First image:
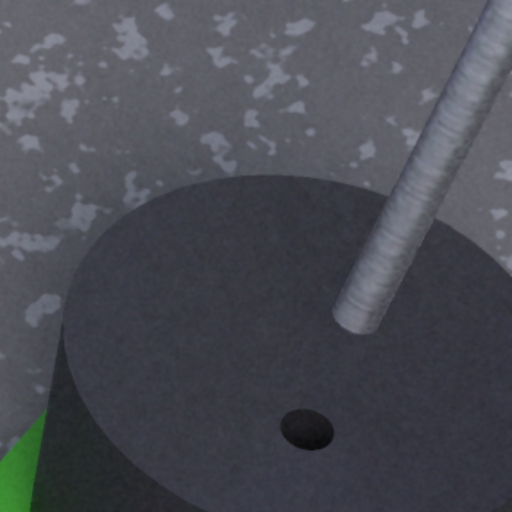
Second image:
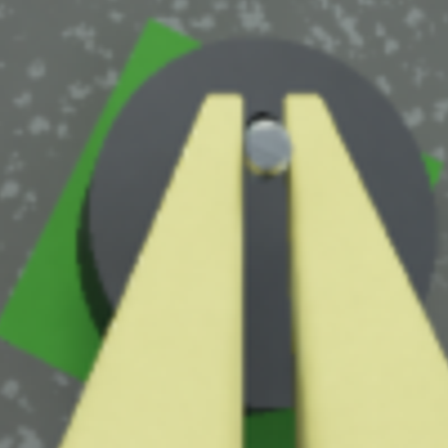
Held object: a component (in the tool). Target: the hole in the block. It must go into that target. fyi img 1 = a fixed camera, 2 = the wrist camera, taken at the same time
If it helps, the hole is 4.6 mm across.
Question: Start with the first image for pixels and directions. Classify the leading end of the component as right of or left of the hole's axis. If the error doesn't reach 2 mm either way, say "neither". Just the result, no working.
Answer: neither
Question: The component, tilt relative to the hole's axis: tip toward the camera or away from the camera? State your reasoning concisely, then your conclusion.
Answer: If it were straight, the component would be seen about 45° from end-on
It's seen about 58° from end-on
Its back end leans 58 - 45 = 13° away from the camera, so its tip points toward the camera
=> Toward
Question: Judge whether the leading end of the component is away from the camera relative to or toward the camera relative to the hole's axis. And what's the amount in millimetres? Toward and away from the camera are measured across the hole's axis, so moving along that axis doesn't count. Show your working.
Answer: The first image: tip at [352, 322], hole at [307, 429]
The second image: tip at [260, 165], hole at [263, 130]
Let g be the gap along the axis, d the offset away from the first image's camera, and s the offset to the right in the first image
s ≈ 1.0 mm
In the first image it looks 9.6 mm out along the axis: 0.68 g + 0.73 d = 9.6
In the second image it looks -3.3 mm out along the axis: 0.3 g - 0.82 d - 0.49 s = -3.3
Solving: g = 7.5 mm, d = 6.2 mm
=> Away, 6.2 mm
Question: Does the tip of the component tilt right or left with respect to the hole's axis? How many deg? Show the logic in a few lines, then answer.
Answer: Tip at [352, 322]
30 mm back along its center line: [504, 25]
If it were straight, that would be at [435, 48]
The difference has a component of 60.3 px right
At about 13.46 px/mm, that's 60.3 / 13.46 = 4.5 mm
Its back end leans asin(4.5 / 30) = 9° that way, so its tip points left
=> Left, 9°
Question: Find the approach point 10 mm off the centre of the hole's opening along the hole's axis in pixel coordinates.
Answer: [331, 349]
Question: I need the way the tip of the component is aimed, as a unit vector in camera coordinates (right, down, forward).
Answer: [-0.28, 0.75, 0.60]
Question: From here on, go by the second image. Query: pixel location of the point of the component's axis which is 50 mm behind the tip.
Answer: [265, 150]
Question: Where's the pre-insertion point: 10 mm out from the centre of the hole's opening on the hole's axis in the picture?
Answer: [279, 111]
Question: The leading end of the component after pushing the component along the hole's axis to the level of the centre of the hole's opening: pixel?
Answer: [248, 178]
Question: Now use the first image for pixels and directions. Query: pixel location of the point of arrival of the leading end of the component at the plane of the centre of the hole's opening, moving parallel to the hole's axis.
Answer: [334, 382]
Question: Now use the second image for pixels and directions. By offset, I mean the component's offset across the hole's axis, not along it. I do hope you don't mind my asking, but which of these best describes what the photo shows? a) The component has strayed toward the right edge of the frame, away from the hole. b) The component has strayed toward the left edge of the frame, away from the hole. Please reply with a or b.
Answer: b
